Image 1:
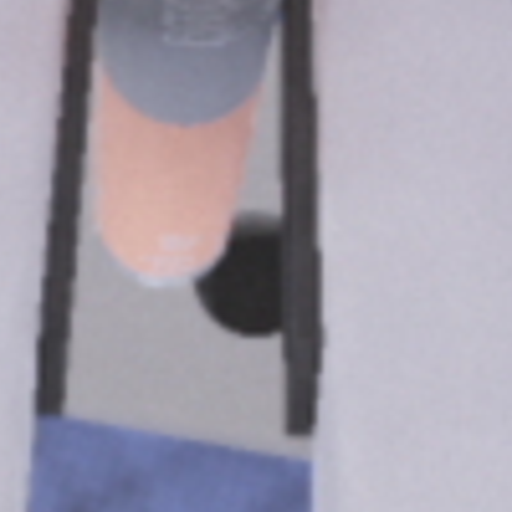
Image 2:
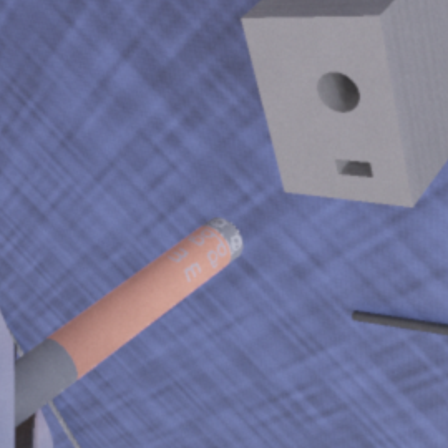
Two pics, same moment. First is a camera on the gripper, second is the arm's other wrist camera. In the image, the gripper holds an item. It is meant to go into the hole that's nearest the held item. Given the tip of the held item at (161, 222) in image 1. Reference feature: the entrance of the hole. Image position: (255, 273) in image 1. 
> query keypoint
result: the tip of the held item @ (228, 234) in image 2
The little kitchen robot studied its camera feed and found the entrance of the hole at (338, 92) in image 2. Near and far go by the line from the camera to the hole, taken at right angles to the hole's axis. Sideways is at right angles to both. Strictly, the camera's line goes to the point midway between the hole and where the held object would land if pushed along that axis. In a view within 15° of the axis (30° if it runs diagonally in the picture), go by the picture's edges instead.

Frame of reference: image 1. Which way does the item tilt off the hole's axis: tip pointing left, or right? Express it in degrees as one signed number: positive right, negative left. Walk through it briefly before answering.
Tip at (161, 222)
30 mm back along its center line: (177, 84)
If it were straight, that would be at (99, 155)
The difference has a component of 78.6 px right
At about 22.15 px/mm, that's 78.6 / 22.15 = 3.5 mm
Its back end leans asin(3.5 / 30) = 7° that way, so its tip points left
Answer: -7

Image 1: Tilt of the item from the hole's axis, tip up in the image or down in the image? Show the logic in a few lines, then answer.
Tip at (161, 222)
30 mm back along its center line: (177, 84)
If it were straight, that would be at (99, 155)
The difference has a component of 69.8 px up in the image
At about 22.3 px/mm, that's 69.8 / 22.3 = 3.1 mm
Its back end leans asin(3.1 / 30) = 6° that way, so its tip points down in the image
Answer: Down

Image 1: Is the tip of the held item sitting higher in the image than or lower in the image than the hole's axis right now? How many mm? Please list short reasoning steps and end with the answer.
Tip at (161, 222), hole at (255, 273)
Gap along the axis ≈ 41.6 mm
Pushed straight in, it lands at (218, 284)
Its miss has a component of 9.9 px down in the image
Scale that way ≈ 15.13 px/mm
Offset = 9.9 / 15.13 = 0.7 mm
Answer: Lower, 0.7 mm

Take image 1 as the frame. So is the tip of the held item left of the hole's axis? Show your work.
Tip at (161, 222), hole at (255, 273)
Gap along the axis ≈ 41.6 mm
Pushed straight in, it lands at (218, 284)
Its miss has a component of 37.6 px left
Scale that way ≈ 14.87 px/mm
Offset = 37.6 / 14.87 = 2.5 mm
Answer: Yes
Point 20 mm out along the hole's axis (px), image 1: (235, 246)
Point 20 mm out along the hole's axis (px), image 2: (285, 150)
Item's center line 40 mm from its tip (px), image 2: (45, 371)
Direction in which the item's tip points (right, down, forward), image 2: [0.72, -0.48, 0.51]
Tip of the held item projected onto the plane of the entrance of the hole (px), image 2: (345, 103)

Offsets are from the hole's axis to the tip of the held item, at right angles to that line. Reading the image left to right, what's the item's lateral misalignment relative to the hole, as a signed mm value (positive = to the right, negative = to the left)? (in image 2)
+2.5 mm

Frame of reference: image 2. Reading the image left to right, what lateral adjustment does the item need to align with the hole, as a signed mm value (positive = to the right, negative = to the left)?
-2.5 mm
